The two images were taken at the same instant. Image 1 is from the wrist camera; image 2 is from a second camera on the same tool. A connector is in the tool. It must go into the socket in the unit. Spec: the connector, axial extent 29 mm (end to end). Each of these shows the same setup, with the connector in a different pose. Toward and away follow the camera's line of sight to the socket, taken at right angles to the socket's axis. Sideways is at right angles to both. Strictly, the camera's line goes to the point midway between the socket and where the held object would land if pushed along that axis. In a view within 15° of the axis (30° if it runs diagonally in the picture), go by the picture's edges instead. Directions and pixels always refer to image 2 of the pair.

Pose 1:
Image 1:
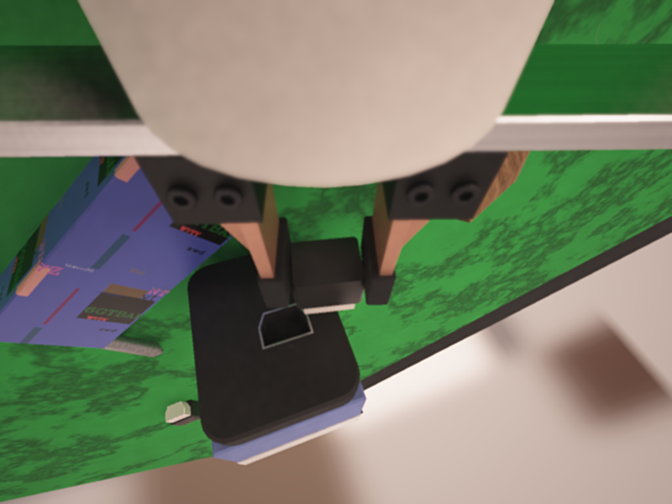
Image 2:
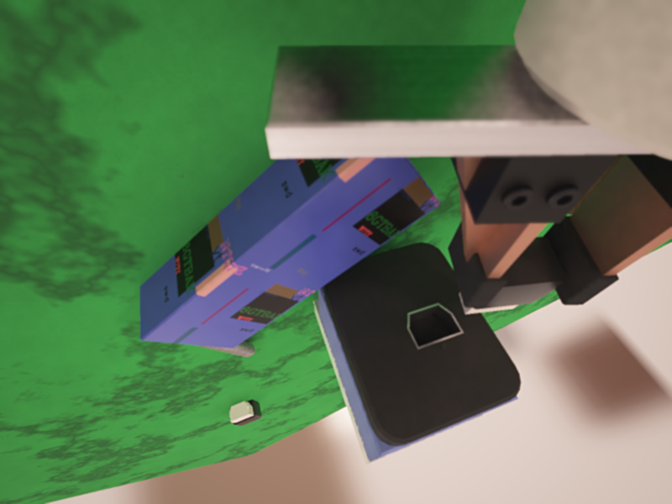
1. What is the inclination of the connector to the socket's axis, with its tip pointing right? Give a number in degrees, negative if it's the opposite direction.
-5

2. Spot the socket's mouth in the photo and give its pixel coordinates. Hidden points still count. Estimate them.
(431, 324)

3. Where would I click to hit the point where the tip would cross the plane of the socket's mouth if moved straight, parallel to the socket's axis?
(471, 309)

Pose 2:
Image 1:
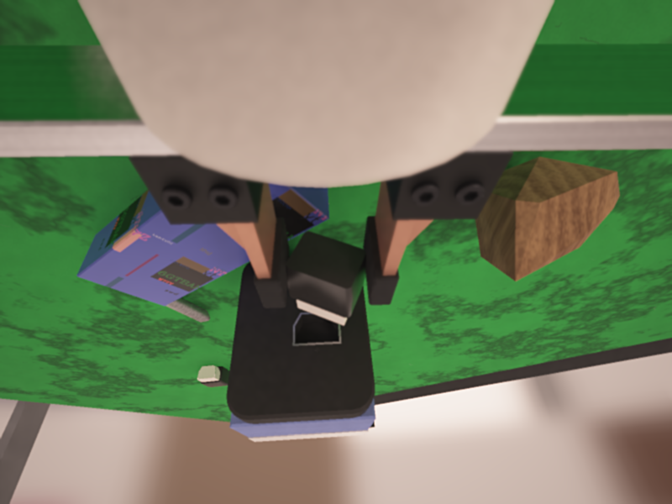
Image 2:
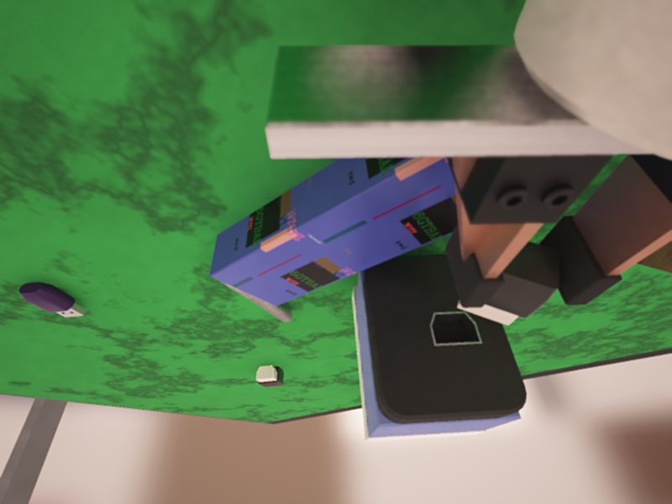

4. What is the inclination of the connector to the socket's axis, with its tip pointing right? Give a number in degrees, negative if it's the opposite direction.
0

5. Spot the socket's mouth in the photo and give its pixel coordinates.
(453, 327)

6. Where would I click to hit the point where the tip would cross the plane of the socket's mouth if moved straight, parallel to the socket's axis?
(464, 325)
